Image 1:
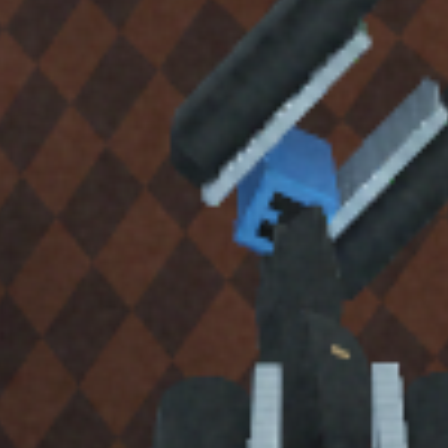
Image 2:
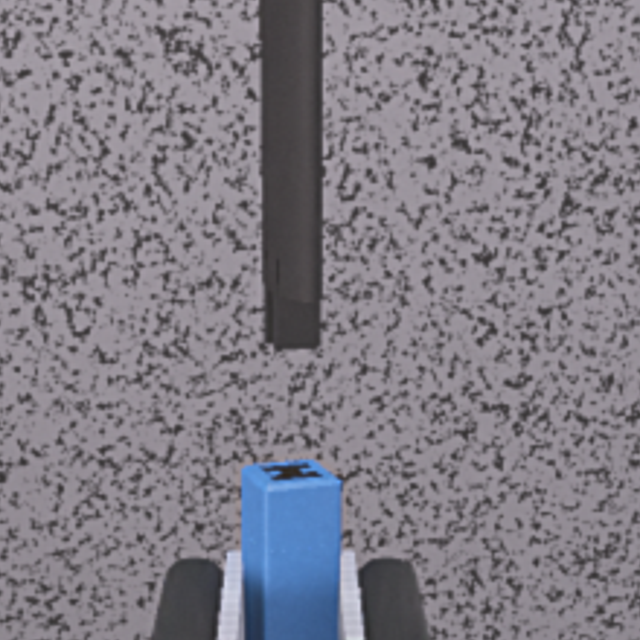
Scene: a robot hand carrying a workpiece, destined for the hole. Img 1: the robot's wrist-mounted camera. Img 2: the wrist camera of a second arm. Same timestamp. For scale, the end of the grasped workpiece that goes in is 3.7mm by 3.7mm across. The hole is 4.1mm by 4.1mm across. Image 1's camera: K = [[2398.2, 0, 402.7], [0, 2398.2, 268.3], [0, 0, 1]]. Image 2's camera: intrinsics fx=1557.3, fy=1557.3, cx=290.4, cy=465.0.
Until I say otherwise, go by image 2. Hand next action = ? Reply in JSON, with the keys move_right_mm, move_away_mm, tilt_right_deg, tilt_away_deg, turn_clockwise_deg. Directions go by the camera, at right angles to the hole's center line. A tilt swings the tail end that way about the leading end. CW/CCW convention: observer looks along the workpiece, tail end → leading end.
{"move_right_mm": -0.1, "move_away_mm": 0.1, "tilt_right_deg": 0, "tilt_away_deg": 2, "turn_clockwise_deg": 0}
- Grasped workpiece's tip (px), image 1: (288, 252)
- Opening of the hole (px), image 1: (287, 222)
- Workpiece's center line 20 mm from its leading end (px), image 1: (298, 316)
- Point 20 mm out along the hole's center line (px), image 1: (290, 285)
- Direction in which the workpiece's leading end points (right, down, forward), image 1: [-0.08, -0.23, 0.97]
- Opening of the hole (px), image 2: (290, 471)
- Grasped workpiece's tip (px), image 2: (292, 344)
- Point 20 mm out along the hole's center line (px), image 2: (290, 228)
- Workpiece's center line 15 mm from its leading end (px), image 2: (291, 156)
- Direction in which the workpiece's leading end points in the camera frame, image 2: [0.00, 0.95, 0.31]
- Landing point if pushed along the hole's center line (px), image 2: (292, 472)
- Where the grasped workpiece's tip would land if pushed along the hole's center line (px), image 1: (287, 220)
